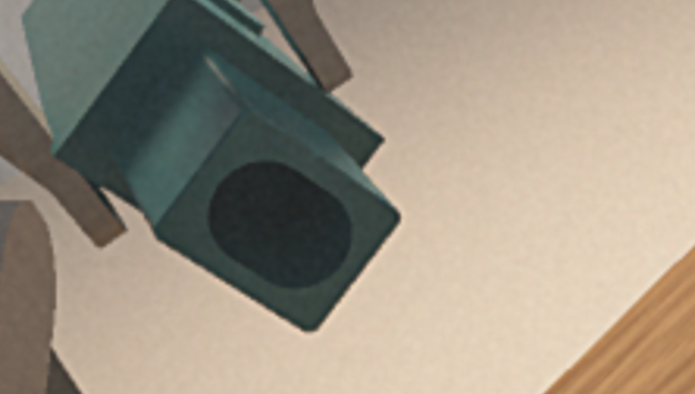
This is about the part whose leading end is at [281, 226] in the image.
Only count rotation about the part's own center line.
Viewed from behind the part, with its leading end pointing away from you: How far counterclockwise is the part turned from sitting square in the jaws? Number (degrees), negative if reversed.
-20
